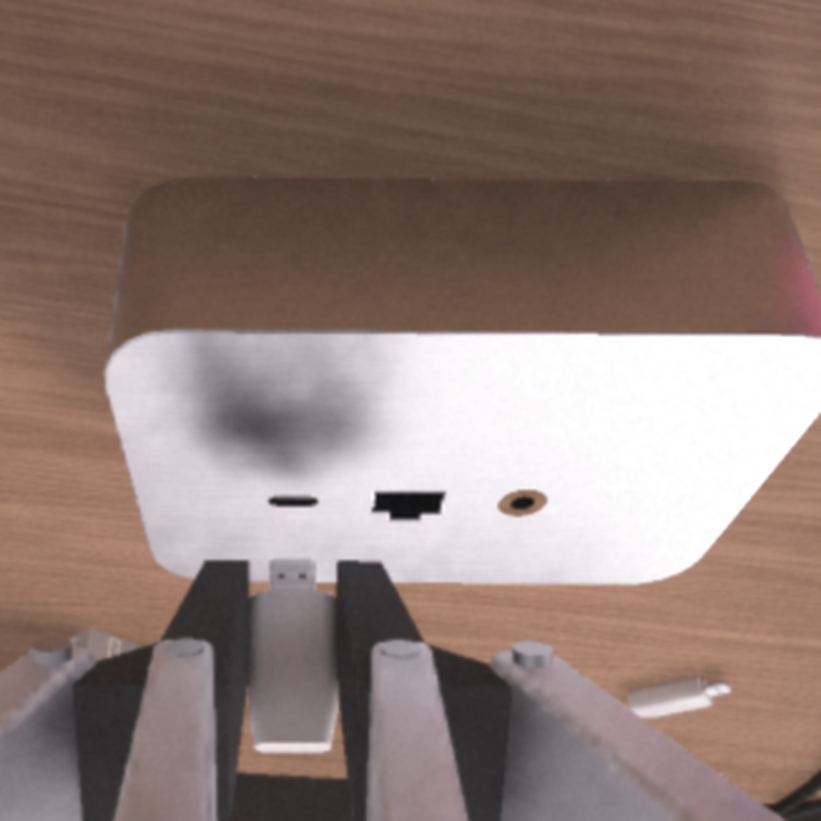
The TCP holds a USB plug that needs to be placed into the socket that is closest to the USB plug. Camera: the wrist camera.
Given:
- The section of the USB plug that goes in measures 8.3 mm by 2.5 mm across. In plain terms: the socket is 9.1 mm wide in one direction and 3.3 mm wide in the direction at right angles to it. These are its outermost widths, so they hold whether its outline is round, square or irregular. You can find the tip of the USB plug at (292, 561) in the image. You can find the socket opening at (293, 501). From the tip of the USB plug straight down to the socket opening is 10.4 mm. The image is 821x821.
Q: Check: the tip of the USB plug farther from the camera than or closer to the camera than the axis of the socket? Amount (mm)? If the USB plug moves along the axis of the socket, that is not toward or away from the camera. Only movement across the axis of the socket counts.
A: 3.1 mm farther
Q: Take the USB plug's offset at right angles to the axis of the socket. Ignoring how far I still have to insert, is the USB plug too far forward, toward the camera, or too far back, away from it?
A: It's too far back.
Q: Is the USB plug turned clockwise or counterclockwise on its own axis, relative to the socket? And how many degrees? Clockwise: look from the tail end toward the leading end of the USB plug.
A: 0 deg
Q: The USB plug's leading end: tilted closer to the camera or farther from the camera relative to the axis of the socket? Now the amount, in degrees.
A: 6 deg closer
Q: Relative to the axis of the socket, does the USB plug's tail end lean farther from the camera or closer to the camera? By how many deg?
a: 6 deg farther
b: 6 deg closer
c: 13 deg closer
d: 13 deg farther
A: a
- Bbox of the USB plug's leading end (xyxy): [268, 558, 315, 564]
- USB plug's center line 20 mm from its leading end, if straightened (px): (291, 667)
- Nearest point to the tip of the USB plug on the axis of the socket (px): (293, 552)
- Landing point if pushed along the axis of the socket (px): (292, 511)
